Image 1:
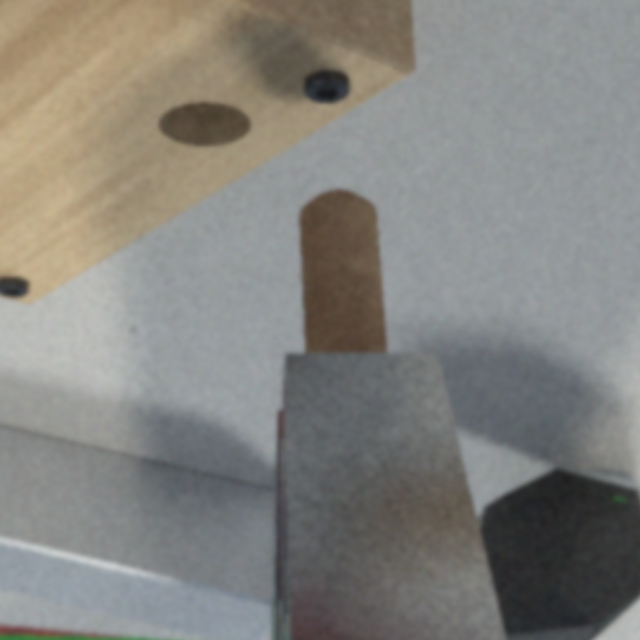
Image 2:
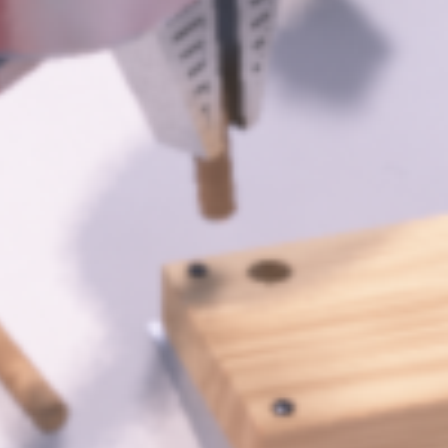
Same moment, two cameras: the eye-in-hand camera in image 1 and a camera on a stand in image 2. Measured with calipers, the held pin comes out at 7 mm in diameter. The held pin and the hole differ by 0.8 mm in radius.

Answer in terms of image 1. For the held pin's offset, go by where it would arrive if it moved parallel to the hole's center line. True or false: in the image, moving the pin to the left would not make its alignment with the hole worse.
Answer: True
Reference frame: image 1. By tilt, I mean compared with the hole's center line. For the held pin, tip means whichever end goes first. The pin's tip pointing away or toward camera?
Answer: away
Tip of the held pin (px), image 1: [337, 202]
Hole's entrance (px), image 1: [204, 124]
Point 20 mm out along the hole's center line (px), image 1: [203, 327]
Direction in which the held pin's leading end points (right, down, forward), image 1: [0.00, -0.85, 0.53]
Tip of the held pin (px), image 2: [218, 215]
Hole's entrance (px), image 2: [269, 271]
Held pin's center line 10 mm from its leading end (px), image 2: [213, 171]
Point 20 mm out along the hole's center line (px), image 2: [269, 177]
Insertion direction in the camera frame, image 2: [0.03, 0.87, 0.50]
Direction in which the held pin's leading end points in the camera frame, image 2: [0.11, 0.82, 0.56]
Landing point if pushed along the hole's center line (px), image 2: [219, 251]
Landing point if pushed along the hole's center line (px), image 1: [334, 127]
